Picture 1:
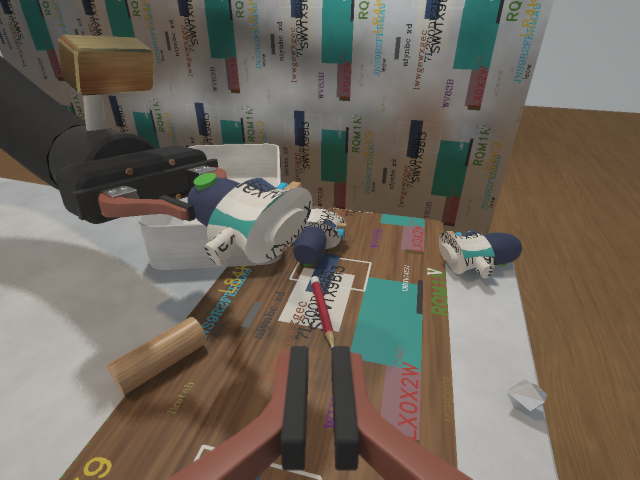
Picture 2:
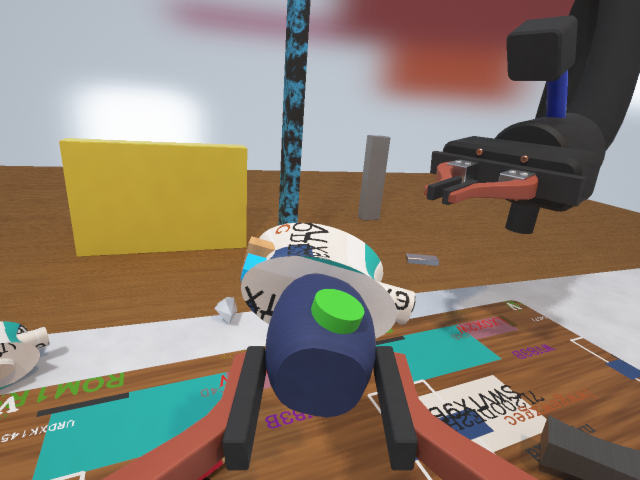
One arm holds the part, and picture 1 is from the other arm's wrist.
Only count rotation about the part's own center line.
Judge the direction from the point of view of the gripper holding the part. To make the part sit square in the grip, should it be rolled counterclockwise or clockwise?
counterclockwise
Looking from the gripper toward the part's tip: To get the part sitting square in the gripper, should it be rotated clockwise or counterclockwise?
counterclockwise
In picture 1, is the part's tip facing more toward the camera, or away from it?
toward
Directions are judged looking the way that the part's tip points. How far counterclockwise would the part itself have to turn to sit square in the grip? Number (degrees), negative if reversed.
17.5
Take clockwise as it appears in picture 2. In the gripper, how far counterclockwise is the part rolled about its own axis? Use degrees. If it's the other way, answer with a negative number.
-17.5
